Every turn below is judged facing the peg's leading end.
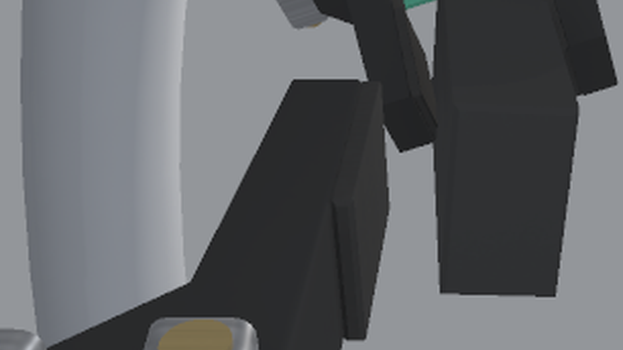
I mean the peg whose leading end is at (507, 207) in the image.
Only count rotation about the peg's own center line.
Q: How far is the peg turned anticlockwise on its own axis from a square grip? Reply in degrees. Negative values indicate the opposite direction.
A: -22
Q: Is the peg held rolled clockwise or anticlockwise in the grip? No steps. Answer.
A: Clockwise
